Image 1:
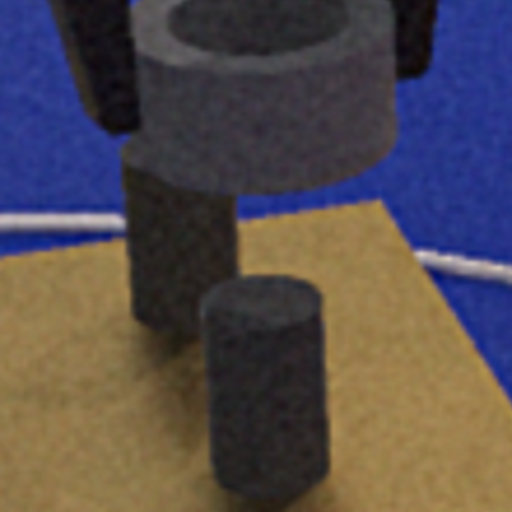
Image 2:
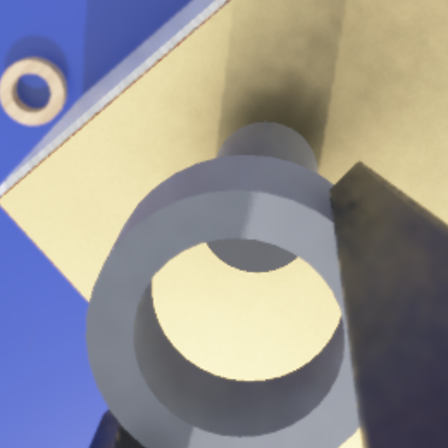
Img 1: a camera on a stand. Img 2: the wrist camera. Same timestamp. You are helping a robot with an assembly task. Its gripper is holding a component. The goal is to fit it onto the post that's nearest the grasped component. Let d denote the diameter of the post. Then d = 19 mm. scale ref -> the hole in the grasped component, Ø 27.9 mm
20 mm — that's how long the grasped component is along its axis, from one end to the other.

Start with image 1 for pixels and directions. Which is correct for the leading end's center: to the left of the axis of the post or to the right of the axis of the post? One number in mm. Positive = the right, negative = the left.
1.7
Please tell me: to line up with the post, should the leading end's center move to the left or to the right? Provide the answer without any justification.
Left
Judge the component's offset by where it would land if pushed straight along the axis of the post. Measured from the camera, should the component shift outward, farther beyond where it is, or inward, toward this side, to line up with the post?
Inward
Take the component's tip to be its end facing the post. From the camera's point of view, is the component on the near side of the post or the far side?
The far side.
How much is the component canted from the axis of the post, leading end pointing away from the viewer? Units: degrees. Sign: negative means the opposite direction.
0
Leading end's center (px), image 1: (264, 139)
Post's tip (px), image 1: (262, 301)
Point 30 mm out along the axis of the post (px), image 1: (252, 124)
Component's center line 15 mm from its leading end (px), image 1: (259, 49)
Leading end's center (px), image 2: (247, 291)
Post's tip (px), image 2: (256, 217)
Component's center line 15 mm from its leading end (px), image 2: (241, 326)
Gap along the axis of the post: 25.8 mm
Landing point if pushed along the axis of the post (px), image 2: (257, 240)
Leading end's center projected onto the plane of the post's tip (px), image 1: (272, 290)
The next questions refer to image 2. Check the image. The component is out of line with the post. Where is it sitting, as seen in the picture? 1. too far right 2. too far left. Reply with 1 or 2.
1
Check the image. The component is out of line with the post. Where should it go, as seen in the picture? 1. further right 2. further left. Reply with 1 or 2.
2
